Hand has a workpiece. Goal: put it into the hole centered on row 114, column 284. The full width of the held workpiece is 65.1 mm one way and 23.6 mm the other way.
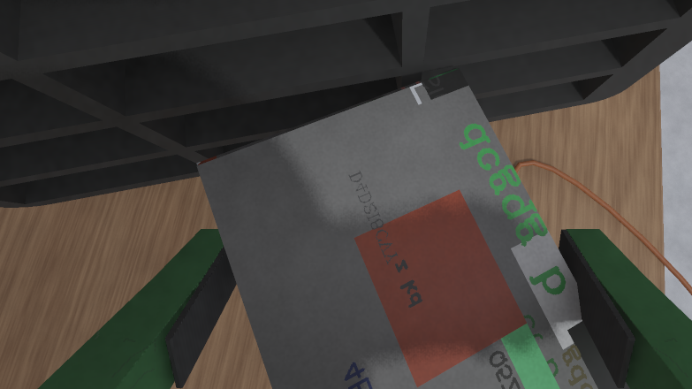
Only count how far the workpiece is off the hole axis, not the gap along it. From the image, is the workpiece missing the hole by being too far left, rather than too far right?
No
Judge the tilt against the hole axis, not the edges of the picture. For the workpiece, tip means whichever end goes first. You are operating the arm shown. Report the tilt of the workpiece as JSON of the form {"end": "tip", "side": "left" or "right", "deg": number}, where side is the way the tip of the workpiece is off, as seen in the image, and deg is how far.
{"end": "tip", "side": "left", "deg": 14}
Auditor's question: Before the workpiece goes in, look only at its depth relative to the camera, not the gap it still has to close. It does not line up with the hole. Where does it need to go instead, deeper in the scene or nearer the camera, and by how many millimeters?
Deeper in the scene, 11.5 mm
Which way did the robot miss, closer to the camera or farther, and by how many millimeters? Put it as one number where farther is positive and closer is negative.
-11.5 mm
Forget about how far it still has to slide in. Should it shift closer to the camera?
No
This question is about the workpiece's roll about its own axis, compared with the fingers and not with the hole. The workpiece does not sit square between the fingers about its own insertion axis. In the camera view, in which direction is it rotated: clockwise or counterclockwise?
Clockwise
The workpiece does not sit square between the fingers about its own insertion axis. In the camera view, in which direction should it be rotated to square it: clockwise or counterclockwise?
Counterclockwise
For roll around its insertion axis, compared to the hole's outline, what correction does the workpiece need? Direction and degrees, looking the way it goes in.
Counterclockwise 10°
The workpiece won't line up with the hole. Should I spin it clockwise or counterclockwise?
Spin it 10° counterclockwise.
